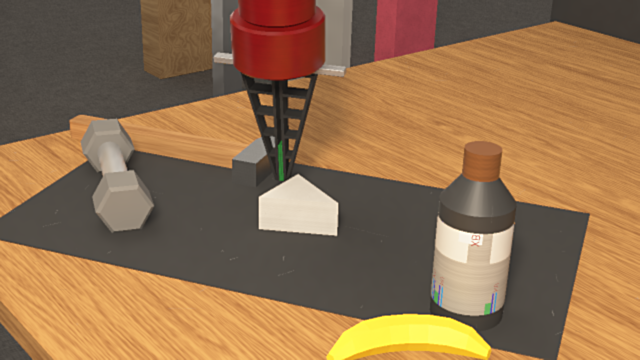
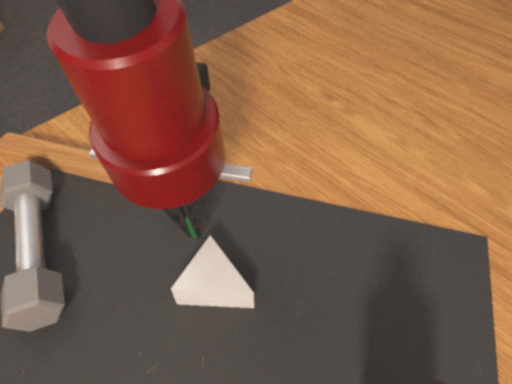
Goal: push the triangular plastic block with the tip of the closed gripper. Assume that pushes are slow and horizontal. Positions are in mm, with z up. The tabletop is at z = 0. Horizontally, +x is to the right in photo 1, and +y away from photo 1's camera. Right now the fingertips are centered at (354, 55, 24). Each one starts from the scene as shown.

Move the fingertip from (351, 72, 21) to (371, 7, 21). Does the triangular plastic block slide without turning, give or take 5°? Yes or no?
No

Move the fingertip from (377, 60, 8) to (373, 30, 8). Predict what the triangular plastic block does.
It slides, and turns counterclockwise by about 5° (seen from above).

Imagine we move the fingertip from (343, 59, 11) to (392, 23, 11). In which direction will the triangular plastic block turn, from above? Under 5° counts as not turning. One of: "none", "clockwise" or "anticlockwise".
clockwise
